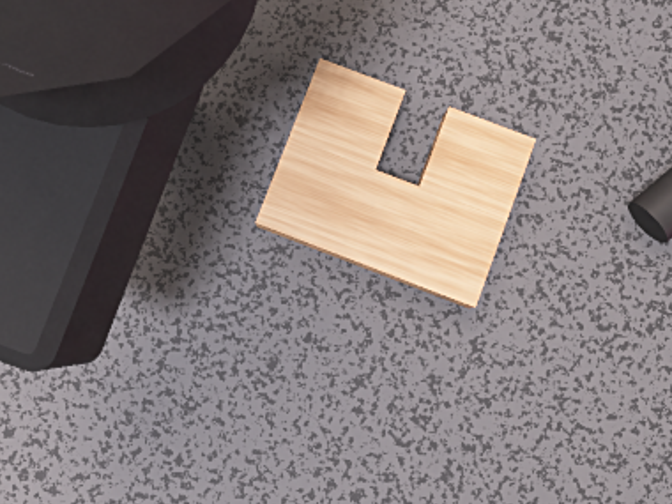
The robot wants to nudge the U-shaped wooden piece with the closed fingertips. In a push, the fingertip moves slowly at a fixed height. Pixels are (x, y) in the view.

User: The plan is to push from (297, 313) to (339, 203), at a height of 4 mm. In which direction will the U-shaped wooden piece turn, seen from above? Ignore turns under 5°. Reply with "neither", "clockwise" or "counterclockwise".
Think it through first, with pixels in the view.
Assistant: In the view, it goes mostly up.
The center of mass is at (392, 188).
The push's line passes left of the center of mass.
Pushing up, left of the center of mass, turns it clockwise.
Answer: clockwise
